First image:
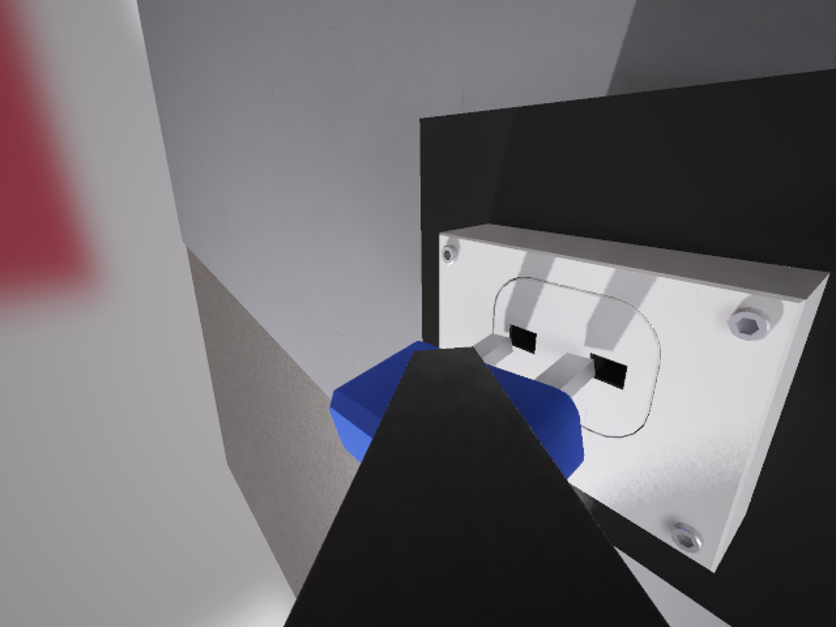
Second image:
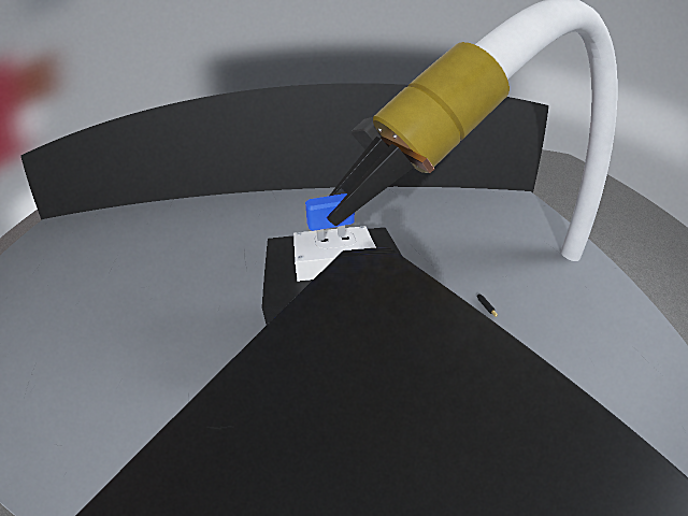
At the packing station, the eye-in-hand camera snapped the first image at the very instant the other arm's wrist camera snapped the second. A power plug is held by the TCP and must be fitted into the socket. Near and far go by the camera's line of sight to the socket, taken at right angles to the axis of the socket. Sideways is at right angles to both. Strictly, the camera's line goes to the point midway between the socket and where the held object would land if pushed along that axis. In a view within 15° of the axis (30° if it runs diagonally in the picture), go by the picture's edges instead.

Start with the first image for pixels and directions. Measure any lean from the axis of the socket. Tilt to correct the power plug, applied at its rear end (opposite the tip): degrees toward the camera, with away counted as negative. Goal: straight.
7°
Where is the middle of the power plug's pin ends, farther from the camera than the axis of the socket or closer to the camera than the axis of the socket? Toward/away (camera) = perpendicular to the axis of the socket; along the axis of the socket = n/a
Farther
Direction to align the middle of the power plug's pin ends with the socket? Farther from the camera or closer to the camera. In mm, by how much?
3.1 mm closer
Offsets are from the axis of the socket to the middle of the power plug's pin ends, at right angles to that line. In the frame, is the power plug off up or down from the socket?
up
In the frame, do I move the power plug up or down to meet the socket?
down
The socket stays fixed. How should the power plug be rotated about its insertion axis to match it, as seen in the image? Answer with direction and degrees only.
clockwise 7 degrees
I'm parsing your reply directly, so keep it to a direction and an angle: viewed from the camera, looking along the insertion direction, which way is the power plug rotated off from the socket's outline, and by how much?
counterclockwise 7°
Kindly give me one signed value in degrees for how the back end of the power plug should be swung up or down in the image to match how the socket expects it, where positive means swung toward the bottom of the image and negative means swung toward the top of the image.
-7°
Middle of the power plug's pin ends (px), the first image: (539, 351)
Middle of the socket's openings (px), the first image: (560, 353)
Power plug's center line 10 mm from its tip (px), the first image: (513, 371)
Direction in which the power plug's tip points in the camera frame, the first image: [0.76, -0.40, 0.51]
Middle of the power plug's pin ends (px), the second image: (330, 237)
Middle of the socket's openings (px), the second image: (335, 239)
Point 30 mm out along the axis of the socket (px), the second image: (334, 213)
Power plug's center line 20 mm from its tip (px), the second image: (330, 222)
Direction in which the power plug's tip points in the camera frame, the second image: [-0.01, 0.72, 0.69]
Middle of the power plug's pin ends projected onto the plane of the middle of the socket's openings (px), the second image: (331, 239)
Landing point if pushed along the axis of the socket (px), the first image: (545, 348)
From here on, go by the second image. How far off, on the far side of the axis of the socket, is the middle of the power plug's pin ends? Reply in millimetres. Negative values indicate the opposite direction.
-0.6
